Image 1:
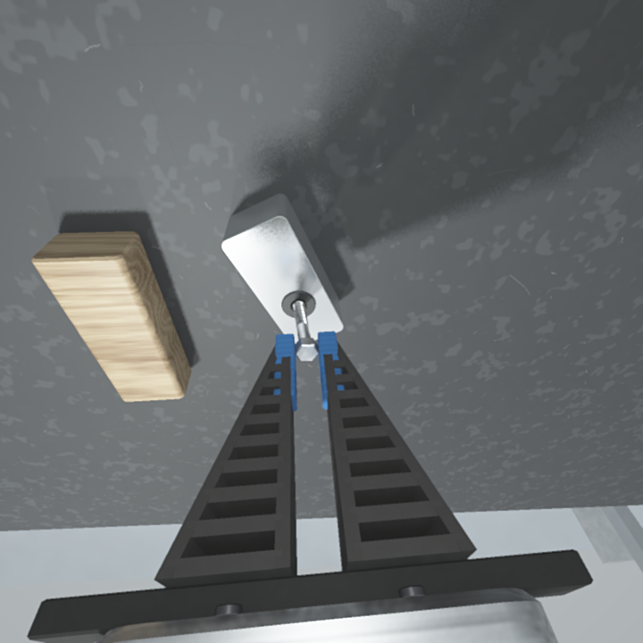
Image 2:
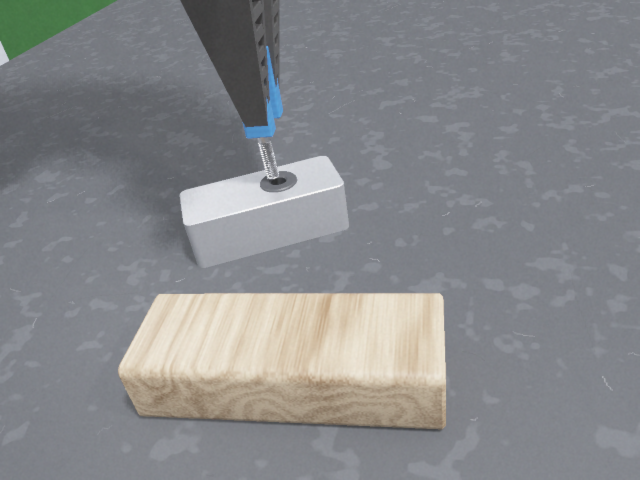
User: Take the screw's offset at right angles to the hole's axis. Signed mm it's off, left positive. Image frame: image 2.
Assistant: 1.6 mm
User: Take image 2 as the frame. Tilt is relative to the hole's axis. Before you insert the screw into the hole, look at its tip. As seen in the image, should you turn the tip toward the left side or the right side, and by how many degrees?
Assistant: The left side, 2.3 degrees
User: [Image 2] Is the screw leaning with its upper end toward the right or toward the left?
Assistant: Its upper end is leaning toward the left.
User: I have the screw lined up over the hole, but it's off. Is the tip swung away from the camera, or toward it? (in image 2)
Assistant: Toward the camera.
